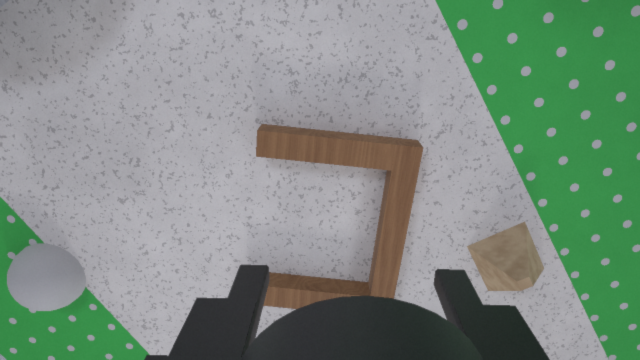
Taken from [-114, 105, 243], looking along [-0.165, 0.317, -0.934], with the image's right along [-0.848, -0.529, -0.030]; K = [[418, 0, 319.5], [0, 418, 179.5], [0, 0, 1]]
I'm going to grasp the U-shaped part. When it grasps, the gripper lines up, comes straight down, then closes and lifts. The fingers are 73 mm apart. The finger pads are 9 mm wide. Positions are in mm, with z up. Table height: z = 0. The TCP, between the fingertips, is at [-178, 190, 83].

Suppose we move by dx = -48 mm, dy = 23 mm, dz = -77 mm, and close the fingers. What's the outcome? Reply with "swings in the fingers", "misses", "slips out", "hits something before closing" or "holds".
holds
